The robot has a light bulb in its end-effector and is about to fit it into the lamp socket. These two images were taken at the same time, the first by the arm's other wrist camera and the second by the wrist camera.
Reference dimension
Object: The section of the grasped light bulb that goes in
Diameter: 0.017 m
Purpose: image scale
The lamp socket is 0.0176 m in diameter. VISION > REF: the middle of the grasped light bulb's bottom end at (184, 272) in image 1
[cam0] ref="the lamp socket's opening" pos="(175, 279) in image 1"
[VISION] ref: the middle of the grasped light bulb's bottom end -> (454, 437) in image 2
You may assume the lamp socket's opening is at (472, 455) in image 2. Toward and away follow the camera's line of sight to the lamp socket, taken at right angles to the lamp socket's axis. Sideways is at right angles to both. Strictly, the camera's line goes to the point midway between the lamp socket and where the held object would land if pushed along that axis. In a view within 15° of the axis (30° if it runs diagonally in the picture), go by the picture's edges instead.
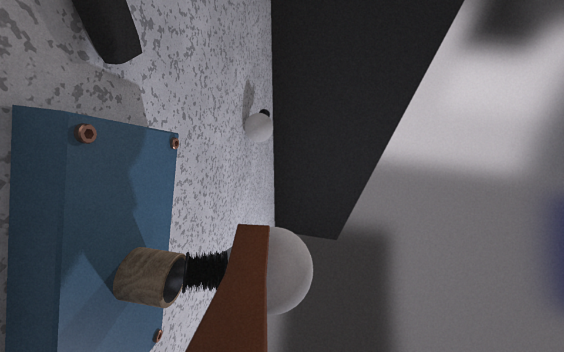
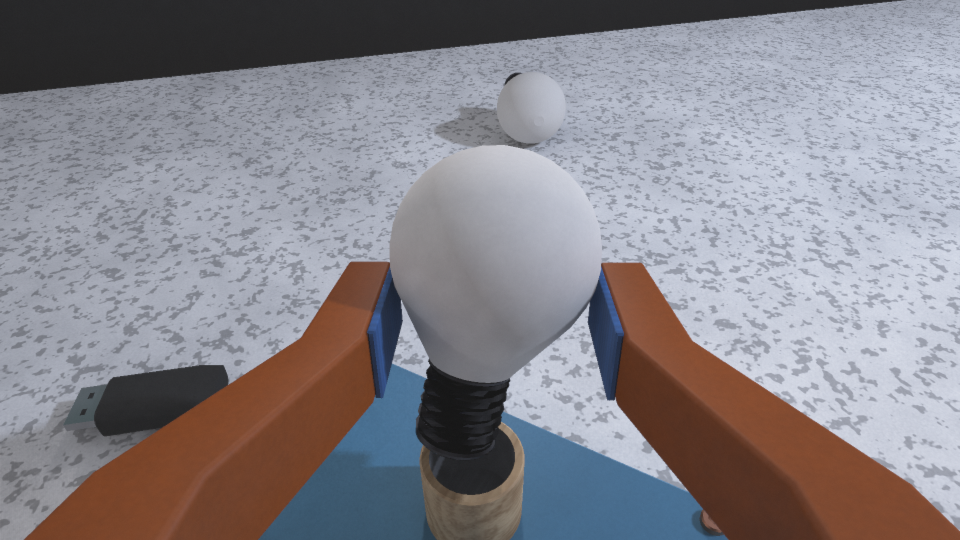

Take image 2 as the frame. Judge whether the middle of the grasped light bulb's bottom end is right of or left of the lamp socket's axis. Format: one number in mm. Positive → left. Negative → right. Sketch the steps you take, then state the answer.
Leading end at (454, 437), lamp socket at (472, 455)
Gap along the axis ≈ 3.3 mm
Pushed straight in, it lands at (455, 447)
Its miss has a component of 16.1 px left
Scale that way ≈ 4.88 px/mm
Offset = 16.1 / 4.88 = 3.3 mm
=> 3.3

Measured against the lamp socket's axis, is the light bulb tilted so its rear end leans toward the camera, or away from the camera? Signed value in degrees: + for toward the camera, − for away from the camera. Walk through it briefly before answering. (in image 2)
If it were straight, the light bulb would be seen about 37° from end-on
It's seen about 58° from end-on
Its rear end leans 58 - 37 = 21° away from the camera, so its leading end points toward the camera
=> -21

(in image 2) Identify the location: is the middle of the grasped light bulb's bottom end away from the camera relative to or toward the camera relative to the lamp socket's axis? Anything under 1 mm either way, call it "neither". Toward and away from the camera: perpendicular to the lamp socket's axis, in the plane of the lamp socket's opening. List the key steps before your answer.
Image 2: leading end at (454, 437), lamp socket at (472, 455)
Image 1: leading end at (184, 272), lamp socket at (175, 279)
Let g be the gap along the axis, d the offset away from image 2's camera, and s the offset to the right in image 2
s ≈ -3.3 mm
In image 2 it looks 3.7 mm out along the axis: 0.58 g + 0.82 d + 0.02 s = 3.7
In image 1 it looks 2.2 mm out along the axis: 0.92 g + 0.16 d + 0.36 s = 2.2
Solving: g = 3.3 mm, d = 2.3 mm
=> Away
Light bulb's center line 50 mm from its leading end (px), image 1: (292, 267)
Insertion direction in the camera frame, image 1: [-0.99, -0.13, 0.07]
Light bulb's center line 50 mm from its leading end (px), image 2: (507, 195)
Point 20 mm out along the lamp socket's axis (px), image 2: (469, 388)
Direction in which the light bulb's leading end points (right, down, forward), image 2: [-0.20, 0.95, 0.26]
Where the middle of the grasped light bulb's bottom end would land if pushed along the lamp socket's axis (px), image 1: (176, 270)
